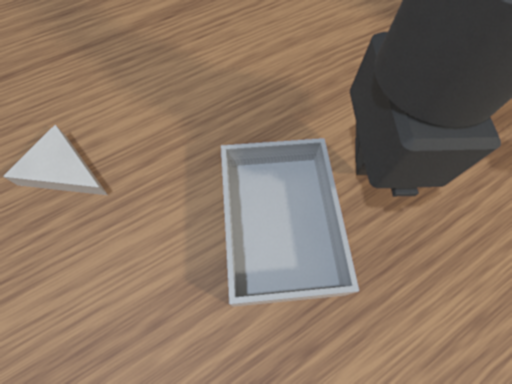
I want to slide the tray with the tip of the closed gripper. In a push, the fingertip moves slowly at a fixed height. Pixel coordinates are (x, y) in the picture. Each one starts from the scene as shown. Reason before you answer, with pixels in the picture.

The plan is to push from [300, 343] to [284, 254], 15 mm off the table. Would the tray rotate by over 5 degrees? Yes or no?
Center of mass: [280, 219]
Looking along the push, its line passes 2 mm left of the center of mass.
That leaves almost no lever to turn it.
Answer: No

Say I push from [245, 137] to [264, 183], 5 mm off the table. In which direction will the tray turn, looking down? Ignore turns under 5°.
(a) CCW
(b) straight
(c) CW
Center of mass: [280, 219]
Looking along the push, its line passes 1 mm left of the center of mass.
That leaves almost no lever to turn it.
Answer: b
